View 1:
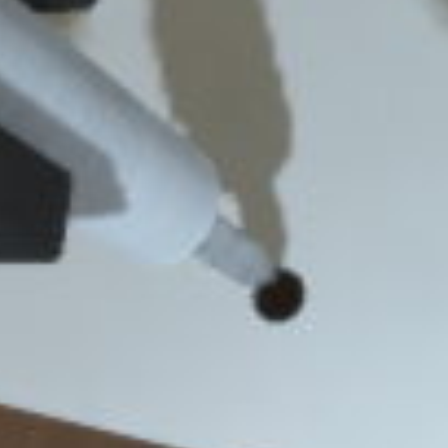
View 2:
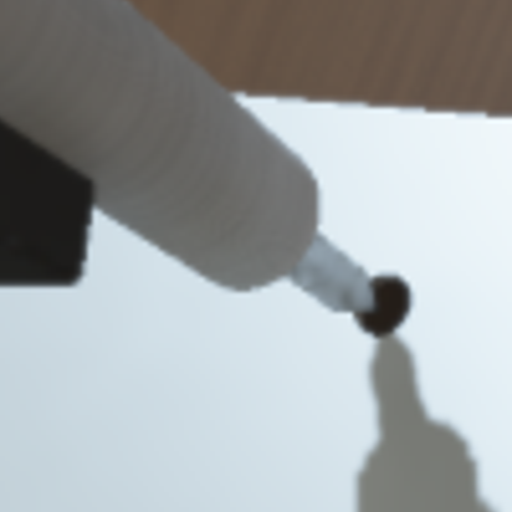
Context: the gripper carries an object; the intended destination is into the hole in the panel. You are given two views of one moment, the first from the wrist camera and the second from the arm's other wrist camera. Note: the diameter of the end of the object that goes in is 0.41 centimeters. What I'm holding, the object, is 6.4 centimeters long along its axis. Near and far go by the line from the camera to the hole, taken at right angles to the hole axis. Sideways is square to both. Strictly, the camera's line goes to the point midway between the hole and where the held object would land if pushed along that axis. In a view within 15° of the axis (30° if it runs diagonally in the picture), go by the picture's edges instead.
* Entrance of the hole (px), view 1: [278, 294]
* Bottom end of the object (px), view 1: [273, 282]
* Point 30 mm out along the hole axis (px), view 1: [151, 204]
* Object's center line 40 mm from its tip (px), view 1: [25, 107]
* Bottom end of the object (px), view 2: [374, 309]
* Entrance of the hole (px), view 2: [382, 304]
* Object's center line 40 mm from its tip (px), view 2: [101, 103]
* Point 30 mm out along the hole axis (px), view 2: [161, 141]
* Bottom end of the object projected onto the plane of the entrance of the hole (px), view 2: [382, 315]
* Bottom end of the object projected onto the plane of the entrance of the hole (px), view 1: [278, 285]
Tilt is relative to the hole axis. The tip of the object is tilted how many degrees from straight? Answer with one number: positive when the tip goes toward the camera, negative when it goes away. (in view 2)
-7°
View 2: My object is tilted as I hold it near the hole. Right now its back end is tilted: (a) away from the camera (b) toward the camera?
b
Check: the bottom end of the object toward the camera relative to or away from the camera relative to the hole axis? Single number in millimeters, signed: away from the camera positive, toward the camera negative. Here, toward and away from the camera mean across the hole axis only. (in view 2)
-0.6
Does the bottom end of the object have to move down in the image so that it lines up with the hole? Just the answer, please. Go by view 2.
No
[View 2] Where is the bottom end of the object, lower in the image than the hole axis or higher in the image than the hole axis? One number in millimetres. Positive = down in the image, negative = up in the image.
0.7
